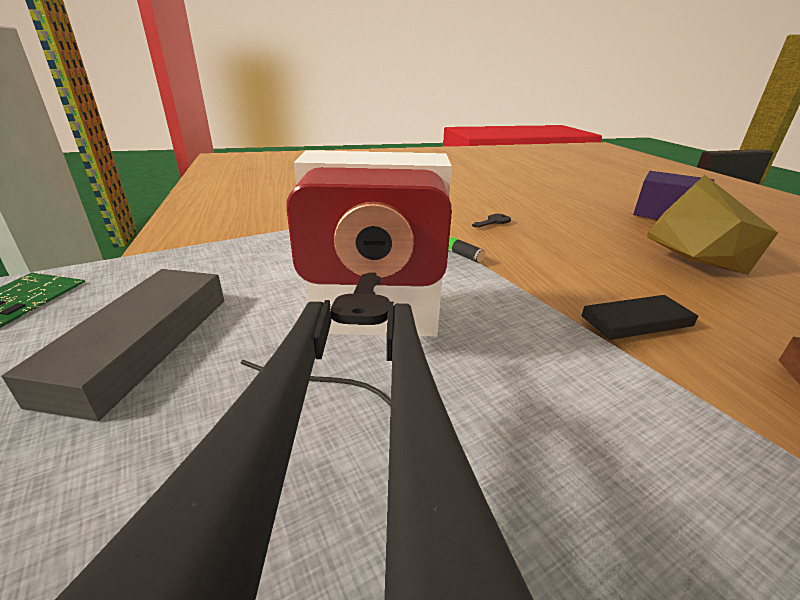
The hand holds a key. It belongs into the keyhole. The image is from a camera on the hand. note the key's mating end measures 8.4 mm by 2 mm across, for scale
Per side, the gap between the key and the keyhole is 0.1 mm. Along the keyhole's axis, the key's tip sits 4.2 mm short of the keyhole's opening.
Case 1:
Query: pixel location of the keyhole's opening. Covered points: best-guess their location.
(373, 243)
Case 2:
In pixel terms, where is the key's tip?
(373, 274)
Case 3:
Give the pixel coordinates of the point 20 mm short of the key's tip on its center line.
(366, 293)
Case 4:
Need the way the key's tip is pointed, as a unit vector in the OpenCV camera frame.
[0.06, -0.37, 0.93]
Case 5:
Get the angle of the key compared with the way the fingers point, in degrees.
9
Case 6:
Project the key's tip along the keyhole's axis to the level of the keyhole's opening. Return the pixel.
(373, 270)
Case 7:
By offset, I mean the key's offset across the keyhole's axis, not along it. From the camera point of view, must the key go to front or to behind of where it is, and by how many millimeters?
To front, 11.7 mm
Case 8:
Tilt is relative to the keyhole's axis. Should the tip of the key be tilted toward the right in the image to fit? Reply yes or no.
no
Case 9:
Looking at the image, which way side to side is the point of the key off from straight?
Right
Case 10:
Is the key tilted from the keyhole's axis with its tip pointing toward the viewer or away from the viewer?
away
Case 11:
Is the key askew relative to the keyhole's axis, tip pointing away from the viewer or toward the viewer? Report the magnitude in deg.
8° away
